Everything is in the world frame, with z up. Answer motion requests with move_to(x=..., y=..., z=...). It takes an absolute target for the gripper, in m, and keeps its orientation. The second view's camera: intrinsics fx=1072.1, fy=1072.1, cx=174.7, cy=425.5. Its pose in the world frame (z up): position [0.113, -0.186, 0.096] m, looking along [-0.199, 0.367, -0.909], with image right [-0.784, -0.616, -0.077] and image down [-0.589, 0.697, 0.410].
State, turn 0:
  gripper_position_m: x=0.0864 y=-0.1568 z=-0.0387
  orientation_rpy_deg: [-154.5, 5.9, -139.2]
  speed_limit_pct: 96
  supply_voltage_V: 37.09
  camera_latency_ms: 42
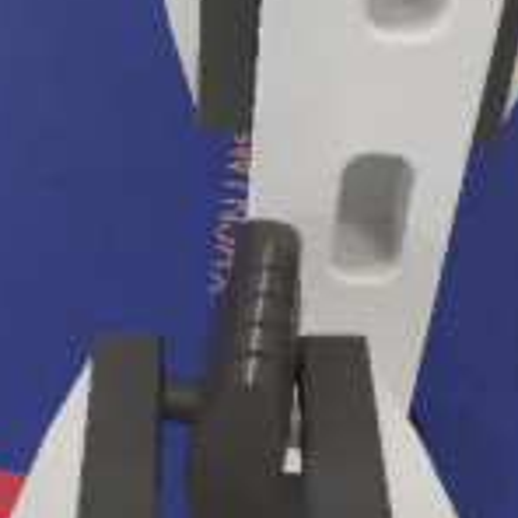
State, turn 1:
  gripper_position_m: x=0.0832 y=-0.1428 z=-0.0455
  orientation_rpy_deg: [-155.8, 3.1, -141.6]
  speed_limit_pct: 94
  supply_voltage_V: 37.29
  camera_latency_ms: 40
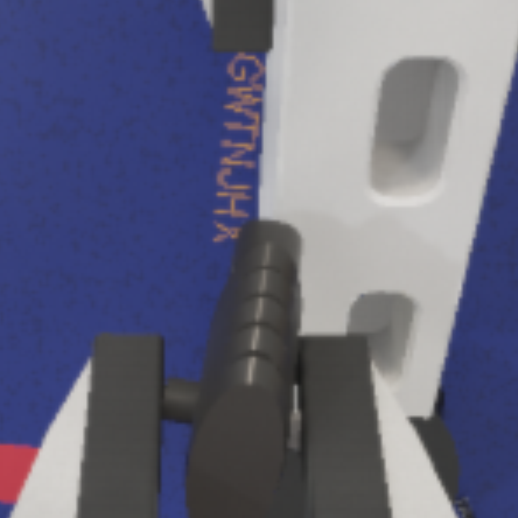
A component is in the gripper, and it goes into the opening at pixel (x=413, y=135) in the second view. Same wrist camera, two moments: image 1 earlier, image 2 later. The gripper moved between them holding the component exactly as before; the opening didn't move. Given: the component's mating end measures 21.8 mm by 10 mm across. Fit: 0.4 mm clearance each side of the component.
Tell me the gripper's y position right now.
-0.1428 m
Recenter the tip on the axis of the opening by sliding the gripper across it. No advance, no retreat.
move_to(x=0.0776, y=-0.1704, z=-0.0390)
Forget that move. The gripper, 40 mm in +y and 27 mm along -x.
move_to(x=0.0562, y=-0.1028, z=-0.0455)
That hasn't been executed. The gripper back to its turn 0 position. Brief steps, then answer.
Now at x=0.0832 y=-0.1428 z=-0.0455
Move by x=0.0032 y=-0.0140 z=0.0068
x: 0.0832 + 0.0032 = 0.0864
y: -0.1428 - 0.0140 = -0.1568
z: -0.0455 + 0.0068 = -0.0387
Final answer: move_to(x=0.0864, y=-0.1568, z=-0.0387)
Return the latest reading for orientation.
[-155.8, 3.1, -141.6]
